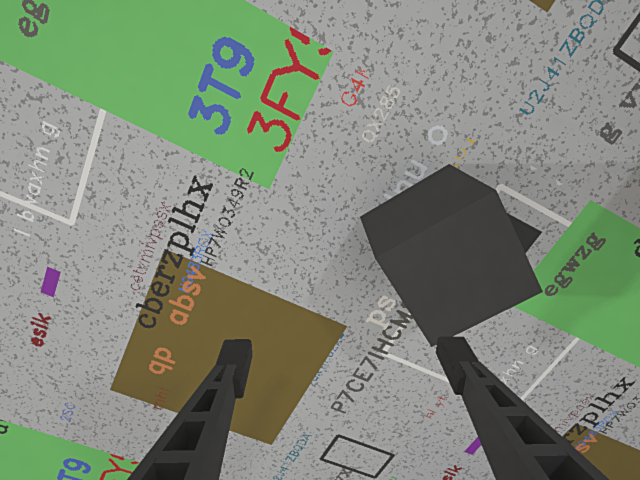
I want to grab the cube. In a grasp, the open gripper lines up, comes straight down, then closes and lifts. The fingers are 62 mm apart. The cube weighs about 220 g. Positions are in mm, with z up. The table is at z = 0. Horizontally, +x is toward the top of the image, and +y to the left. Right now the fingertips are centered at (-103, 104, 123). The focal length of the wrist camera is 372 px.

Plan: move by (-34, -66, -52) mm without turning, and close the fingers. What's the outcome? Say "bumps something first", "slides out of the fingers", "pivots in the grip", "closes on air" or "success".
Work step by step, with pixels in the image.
Open fingertips: (403, 334) and (525, 332)
Their height above the table: 70 mm
Way in: clear.
Between the pads: nothing. They close 8 mm short of it.
Answer: closes on air
